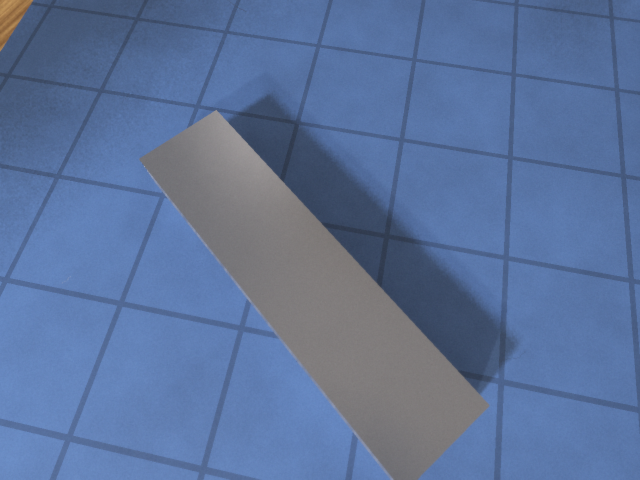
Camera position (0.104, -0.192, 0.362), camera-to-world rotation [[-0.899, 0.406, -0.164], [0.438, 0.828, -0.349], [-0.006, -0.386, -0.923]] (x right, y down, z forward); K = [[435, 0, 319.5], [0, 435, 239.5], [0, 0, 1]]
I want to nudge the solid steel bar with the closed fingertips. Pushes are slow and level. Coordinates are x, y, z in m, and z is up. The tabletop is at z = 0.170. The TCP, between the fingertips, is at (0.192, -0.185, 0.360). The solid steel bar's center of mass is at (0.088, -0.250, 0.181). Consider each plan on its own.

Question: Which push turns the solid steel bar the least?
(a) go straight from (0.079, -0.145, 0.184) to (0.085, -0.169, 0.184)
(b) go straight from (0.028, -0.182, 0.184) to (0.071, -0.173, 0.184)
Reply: (a)

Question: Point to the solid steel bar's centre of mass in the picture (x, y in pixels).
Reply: (295, 276)
